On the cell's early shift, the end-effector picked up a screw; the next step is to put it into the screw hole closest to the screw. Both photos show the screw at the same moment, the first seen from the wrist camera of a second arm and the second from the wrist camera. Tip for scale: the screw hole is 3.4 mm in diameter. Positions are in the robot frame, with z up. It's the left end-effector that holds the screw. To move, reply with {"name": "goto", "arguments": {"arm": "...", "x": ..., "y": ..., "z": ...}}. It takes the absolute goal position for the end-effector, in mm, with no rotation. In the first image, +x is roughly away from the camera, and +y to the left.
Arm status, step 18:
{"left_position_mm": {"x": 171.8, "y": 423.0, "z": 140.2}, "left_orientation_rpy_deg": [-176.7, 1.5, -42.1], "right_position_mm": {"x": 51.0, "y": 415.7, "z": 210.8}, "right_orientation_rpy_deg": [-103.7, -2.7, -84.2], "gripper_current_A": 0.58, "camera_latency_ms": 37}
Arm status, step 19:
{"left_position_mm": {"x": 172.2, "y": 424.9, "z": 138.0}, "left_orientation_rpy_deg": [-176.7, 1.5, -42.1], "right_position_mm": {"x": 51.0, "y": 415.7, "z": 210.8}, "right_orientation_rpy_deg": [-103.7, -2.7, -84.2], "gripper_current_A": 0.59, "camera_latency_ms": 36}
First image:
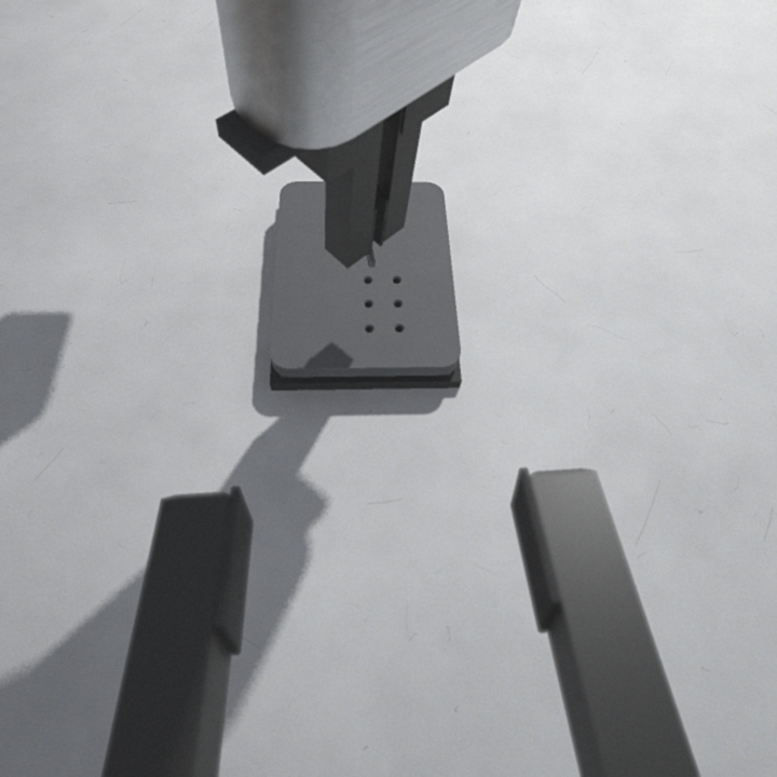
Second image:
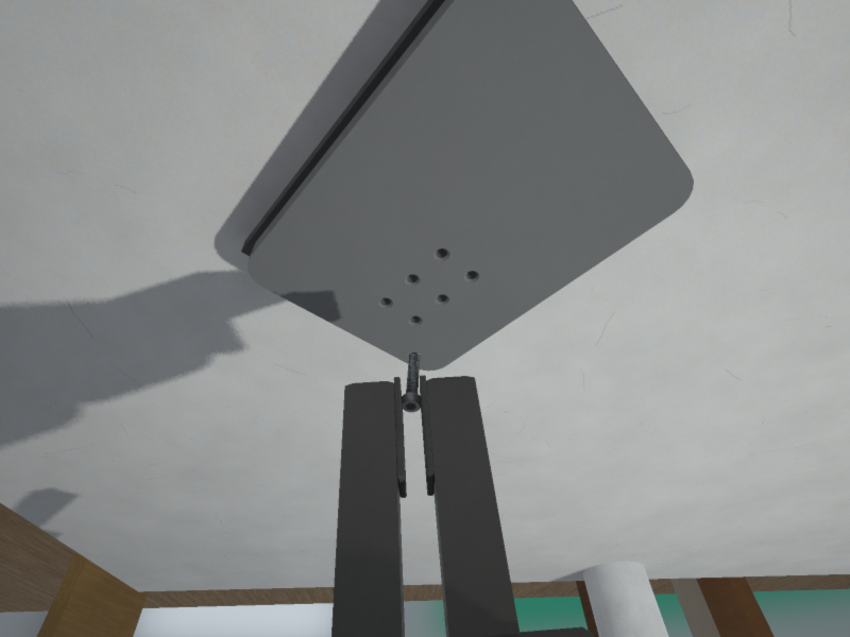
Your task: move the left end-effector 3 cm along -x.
{"name": "goto", "arguments": {"arm": "left", "x": 142.2, "y": 424.9, "z": 138.0}}
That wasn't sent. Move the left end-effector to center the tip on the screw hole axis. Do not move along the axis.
{"name": "goto", "arguments": {"arm": "left", "x": 173.8, "y": 426.3, "z": 138.0}}
